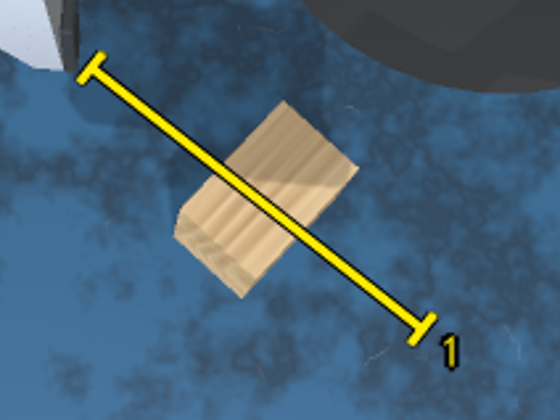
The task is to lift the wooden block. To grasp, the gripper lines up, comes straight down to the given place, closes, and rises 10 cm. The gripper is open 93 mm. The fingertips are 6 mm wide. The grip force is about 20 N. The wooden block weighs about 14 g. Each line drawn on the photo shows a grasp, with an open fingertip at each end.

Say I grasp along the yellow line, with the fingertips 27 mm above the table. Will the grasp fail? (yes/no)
no
